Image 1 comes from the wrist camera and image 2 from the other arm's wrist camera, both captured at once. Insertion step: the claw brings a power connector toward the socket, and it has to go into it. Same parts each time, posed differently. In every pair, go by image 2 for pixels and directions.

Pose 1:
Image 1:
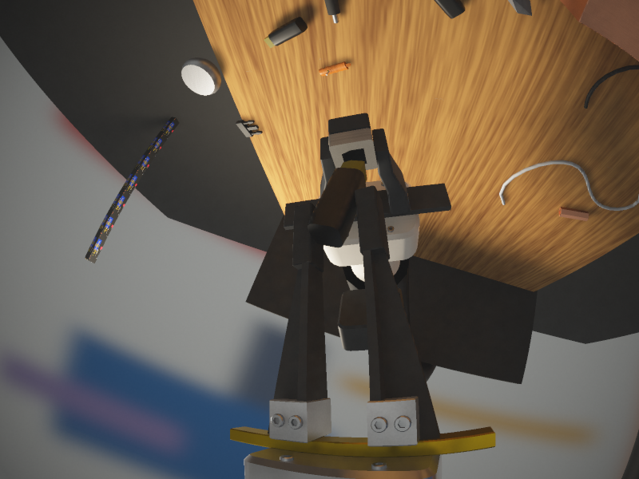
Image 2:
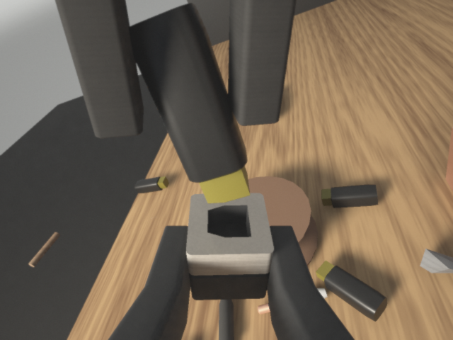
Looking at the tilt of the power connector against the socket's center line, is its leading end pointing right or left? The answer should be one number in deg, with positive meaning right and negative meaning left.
19
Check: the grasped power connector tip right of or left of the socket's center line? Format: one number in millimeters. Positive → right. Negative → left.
0
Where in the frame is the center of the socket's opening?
(228, 220)

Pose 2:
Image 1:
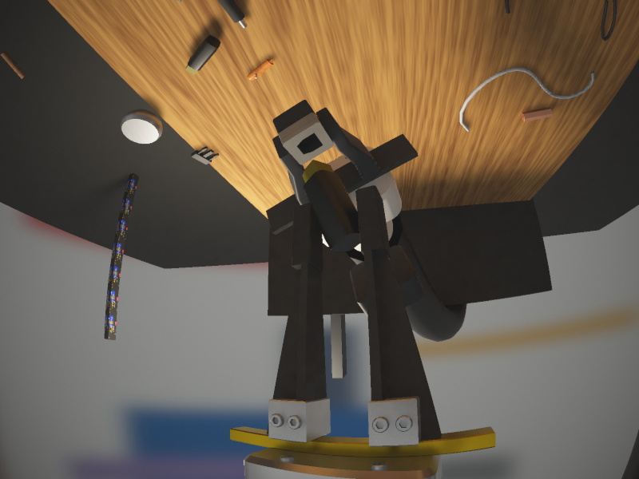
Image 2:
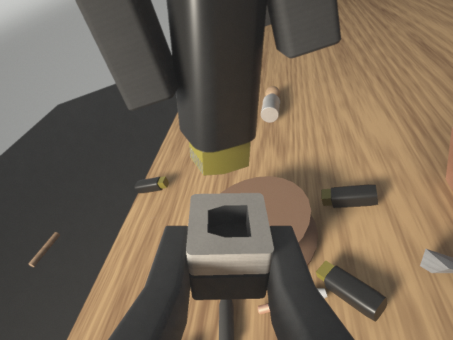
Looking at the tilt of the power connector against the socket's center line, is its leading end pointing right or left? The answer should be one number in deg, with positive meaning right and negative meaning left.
0
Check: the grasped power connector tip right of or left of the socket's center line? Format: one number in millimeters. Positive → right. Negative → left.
-3
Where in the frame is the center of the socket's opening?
(228, 220)

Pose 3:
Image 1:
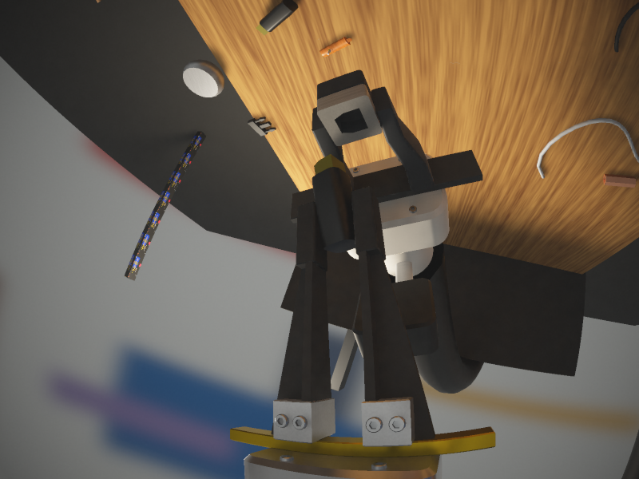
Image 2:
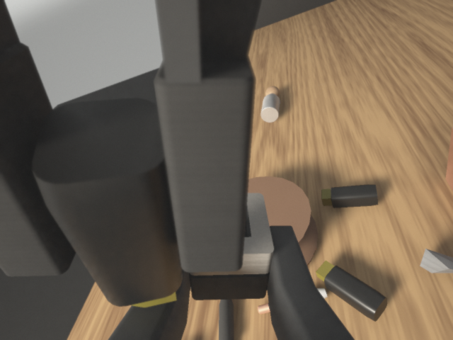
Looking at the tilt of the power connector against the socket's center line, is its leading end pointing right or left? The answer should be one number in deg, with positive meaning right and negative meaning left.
-2
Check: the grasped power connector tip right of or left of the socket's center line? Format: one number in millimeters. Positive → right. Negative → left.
-24
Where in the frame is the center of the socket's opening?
(228, 220)
